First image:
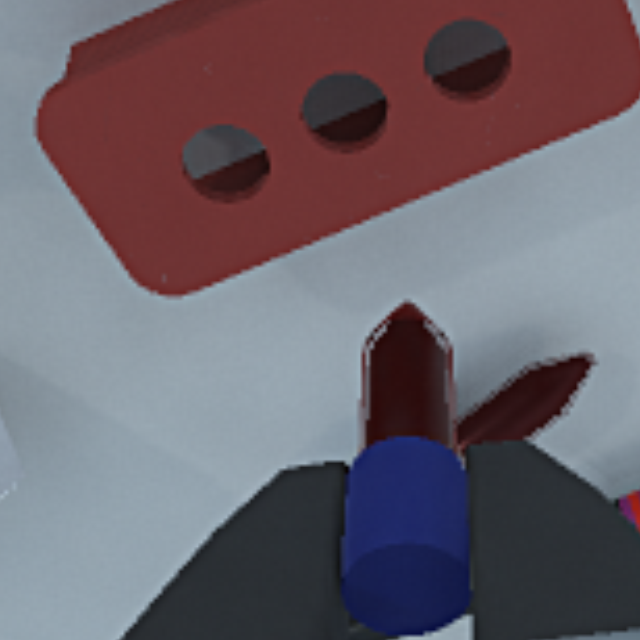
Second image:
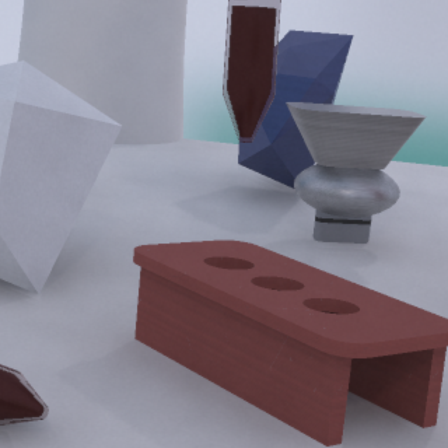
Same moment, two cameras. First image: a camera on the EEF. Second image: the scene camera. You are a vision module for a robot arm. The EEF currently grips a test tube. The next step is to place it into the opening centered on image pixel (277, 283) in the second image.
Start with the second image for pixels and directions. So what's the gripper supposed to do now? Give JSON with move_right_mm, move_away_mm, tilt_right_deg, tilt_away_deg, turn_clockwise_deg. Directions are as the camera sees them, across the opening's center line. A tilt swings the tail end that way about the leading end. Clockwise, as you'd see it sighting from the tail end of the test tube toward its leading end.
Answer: {"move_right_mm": 7.9, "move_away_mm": 7.0, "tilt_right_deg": 2, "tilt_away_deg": -4, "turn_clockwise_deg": 0}
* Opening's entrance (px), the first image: (345, 113)
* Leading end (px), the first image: (407, 310)
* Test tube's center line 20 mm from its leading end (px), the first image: (407, 435)
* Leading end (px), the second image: (245, 142)
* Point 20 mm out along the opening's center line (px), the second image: (289, 171)
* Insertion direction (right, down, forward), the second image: [-0.09, 0.98, 0.20]
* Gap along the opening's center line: 25.2 mm
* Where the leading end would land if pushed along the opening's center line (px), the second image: (230, 288)
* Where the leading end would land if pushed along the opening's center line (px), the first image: (391, 189)
